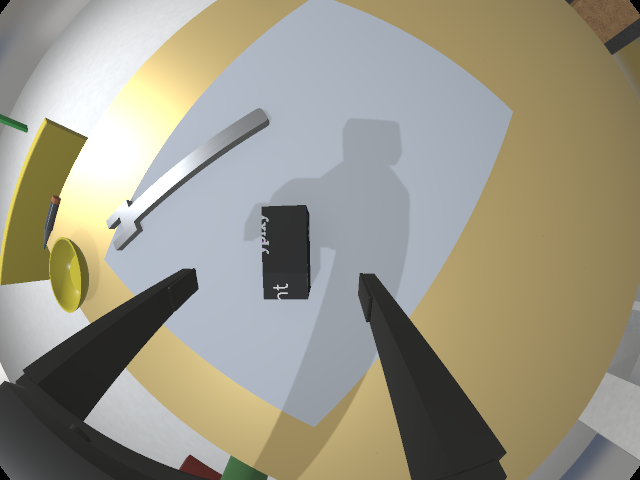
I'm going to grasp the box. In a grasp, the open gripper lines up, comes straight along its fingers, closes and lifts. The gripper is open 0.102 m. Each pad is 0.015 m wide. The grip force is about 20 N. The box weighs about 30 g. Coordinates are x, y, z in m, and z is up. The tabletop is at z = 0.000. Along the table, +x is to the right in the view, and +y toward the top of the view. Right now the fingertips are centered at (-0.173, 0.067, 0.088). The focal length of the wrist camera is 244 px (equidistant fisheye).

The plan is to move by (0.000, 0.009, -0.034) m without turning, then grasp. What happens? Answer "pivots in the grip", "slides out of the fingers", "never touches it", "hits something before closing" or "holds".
never touches it

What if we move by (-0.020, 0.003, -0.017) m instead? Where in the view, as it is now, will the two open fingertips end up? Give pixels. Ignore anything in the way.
(185, 270) and (325, 275)

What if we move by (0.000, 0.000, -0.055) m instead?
(227, 270) and (348, 273)

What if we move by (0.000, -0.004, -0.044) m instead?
(223, 276) and (349, 279)

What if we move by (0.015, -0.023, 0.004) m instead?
(217, 317) and (383, 322)

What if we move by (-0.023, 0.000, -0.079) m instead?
(214, 267) and (319, 270)

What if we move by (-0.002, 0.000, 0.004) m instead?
(191, 279) and (356, 285)

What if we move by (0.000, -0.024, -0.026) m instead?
(215, 305) and (352, 310)

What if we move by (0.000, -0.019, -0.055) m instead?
(228, 291) and (348, 295)
